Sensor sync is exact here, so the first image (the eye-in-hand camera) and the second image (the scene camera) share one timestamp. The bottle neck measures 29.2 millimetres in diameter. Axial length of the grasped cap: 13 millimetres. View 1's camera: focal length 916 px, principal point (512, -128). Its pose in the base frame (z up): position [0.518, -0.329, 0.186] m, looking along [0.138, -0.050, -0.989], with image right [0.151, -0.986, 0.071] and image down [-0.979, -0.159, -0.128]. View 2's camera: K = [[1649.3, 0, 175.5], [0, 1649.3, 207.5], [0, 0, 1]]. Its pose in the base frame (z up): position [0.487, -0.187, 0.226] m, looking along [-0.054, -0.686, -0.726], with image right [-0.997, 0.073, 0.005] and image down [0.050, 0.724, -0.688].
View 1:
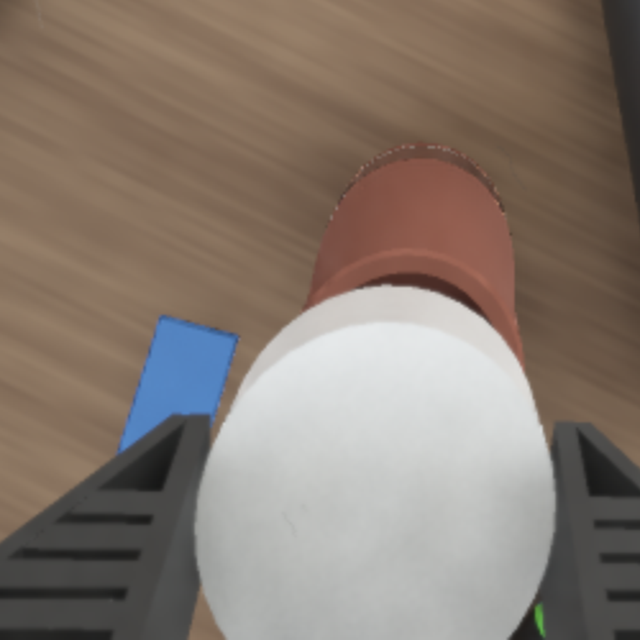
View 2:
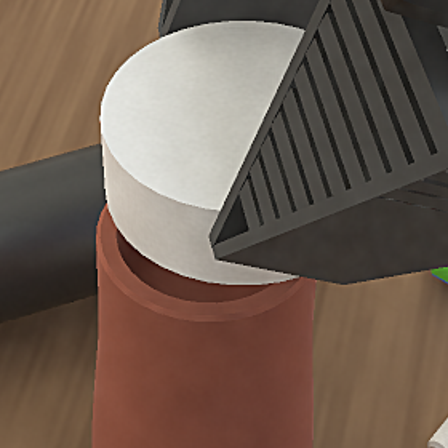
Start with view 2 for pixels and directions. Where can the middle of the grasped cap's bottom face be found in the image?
(242, 185)
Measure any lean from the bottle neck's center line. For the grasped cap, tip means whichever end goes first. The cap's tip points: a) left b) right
b
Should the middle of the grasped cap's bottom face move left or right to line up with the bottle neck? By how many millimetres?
Left, 4.2 mm
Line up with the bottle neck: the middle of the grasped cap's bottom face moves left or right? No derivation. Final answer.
Left
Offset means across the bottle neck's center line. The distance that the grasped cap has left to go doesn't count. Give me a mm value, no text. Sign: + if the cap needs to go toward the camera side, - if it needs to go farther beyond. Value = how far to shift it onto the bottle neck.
-0.7
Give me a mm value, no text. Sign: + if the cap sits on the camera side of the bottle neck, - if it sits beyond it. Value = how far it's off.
0.7
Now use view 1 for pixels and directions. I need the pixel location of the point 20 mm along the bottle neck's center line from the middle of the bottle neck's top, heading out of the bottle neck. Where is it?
(395, 460)
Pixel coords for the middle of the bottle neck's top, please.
(404, 376)
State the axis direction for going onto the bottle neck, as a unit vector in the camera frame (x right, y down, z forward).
[-0.07, 0.13, 0.99]
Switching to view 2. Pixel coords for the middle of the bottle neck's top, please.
(208, 232)
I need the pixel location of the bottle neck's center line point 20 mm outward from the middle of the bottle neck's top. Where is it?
(211, 120)
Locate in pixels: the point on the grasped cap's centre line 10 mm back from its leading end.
(243, 126)
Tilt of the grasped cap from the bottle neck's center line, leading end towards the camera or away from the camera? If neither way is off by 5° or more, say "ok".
ok
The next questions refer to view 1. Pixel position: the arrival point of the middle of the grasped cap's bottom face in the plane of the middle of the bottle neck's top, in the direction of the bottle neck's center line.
(389, 410)
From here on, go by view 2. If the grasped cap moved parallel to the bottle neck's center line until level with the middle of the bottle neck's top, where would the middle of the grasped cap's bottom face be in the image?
(239, 237)
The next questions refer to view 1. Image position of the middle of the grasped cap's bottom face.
(383, 450)
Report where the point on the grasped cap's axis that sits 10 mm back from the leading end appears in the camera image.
(379, 498)
